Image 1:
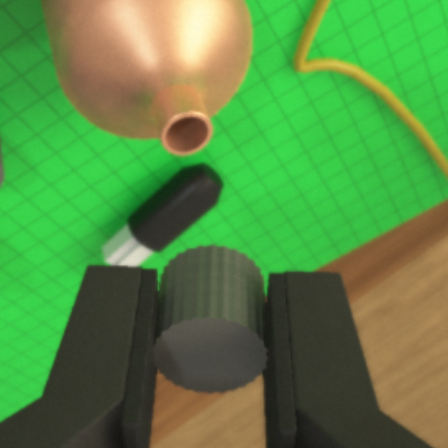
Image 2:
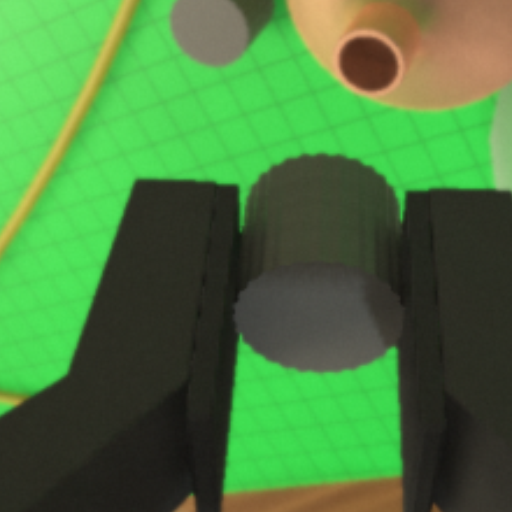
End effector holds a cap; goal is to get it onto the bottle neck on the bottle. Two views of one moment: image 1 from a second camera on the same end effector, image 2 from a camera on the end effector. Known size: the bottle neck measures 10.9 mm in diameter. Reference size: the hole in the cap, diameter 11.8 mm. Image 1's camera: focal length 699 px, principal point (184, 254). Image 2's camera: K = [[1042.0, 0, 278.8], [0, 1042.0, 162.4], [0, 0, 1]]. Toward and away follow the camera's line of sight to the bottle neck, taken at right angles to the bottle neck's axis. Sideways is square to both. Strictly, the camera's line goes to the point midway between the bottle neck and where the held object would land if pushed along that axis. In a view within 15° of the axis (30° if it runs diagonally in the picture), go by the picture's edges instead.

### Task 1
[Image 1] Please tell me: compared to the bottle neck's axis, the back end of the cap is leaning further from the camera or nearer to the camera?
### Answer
nearer

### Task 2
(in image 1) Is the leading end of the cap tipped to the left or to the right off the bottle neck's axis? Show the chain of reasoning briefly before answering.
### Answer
Leading end at (212, 284)
10 mm back along its center line: (210, 328)
If it were straight, that would be at (228, 332)
The difference has a component of 15.4 px to the left
At about 6.37 px/mm, that's 15.4 / 6.37 = 2.4 mm
Its back end leans asin(2.4 / 10) = 14° that way, so its leading end points to the right
Final answer: right
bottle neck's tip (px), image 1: (187, 134)
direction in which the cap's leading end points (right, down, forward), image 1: [0.05, -0.66, 0.75]
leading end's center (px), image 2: (322, 211)
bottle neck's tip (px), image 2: (368, 64)
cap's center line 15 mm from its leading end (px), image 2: (319, 313)
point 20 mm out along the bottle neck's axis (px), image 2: (326, 133)
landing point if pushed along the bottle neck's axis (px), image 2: (403, 62)
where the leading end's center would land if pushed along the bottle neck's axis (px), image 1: (162, 143)

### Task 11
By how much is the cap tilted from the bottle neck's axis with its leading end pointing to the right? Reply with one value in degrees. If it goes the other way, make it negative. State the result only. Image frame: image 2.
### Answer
-18

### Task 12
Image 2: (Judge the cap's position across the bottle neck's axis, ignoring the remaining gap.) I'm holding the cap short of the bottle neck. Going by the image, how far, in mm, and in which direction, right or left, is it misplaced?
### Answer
4.2 mm, right
